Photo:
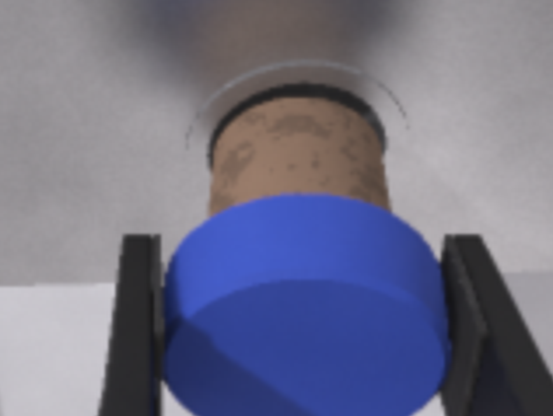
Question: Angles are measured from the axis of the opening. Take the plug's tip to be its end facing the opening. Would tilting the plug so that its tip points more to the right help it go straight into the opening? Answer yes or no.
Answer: no
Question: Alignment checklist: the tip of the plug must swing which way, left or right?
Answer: left
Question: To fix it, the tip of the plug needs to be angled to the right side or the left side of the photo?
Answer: It needs to be angled to the left side.
